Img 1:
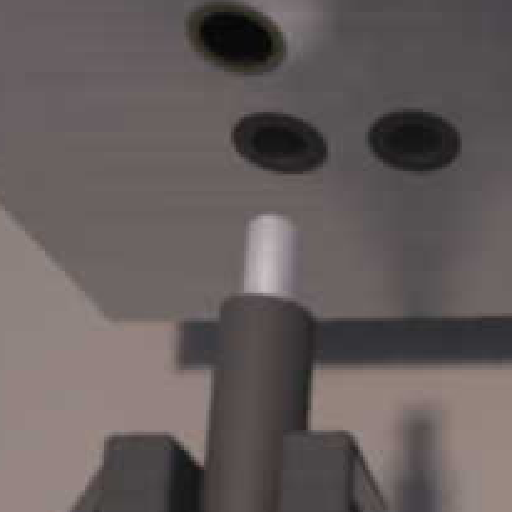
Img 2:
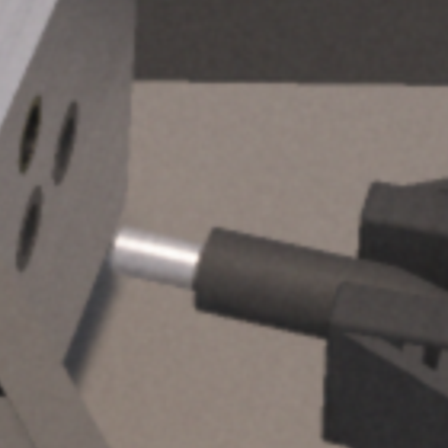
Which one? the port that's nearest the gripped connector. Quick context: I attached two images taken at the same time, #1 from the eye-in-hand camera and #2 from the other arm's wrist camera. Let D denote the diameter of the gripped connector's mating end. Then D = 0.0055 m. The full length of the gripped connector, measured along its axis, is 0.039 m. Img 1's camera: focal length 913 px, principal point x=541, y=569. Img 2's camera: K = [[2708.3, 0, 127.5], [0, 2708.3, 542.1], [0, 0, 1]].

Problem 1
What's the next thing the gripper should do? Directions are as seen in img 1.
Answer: It's lined up and straight, so push it straight in.
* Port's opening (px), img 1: x=280, y=144
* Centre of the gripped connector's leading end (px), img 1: x=276, y=225
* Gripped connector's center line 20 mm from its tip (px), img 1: x=261, y=398
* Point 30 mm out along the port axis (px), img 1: x=268, y=401
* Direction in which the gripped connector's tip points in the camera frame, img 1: [0.00, -0.97, 0.24]
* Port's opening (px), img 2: x=29, y=229
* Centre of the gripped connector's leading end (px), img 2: x=112, y=248
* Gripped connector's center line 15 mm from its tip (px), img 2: x=240, y=276
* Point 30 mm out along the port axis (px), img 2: x=284, y=286
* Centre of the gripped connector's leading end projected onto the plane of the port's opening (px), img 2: x=29, y=229
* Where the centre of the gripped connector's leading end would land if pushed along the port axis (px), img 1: x=280, y=144
